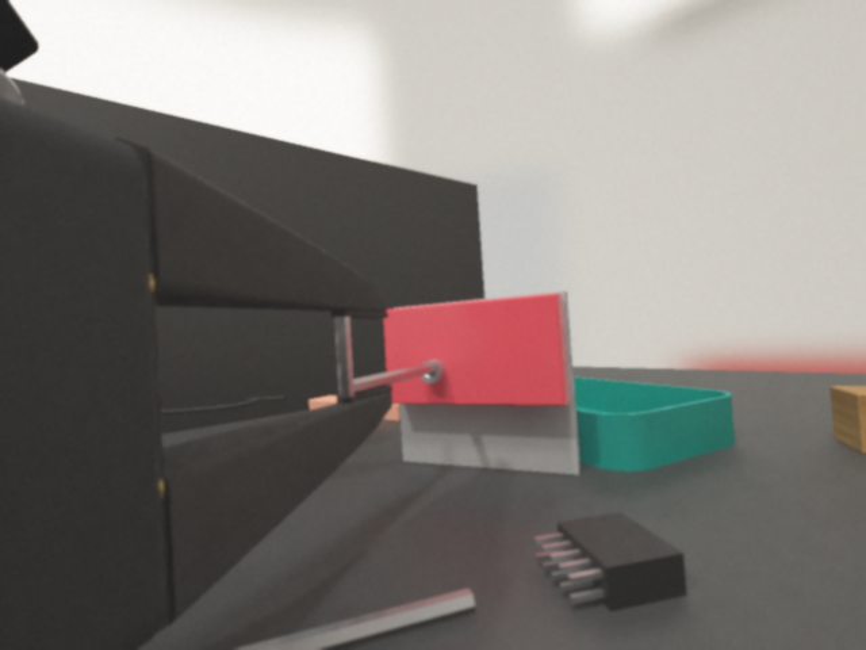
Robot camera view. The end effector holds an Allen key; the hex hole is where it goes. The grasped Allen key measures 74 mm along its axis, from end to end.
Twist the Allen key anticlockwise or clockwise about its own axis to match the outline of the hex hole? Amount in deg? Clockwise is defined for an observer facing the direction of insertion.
Can't tell exactly from this view: somewhere between 10° clockwise and 24° anticlockwise. I'd look again from closer, or from another side.
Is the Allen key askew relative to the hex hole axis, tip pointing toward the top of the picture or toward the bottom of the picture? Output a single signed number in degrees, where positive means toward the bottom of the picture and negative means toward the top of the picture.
0
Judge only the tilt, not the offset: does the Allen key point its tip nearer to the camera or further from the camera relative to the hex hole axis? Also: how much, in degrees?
0°
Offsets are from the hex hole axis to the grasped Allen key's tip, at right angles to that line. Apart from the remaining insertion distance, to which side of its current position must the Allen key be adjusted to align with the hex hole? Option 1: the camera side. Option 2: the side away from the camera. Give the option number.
2
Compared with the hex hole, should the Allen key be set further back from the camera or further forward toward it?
Further back
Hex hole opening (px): (429, 372)
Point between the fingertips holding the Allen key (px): (383, 351)
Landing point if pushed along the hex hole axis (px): (432, 367)
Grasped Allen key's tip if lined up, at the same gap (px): (429, 372)
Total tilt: 0°
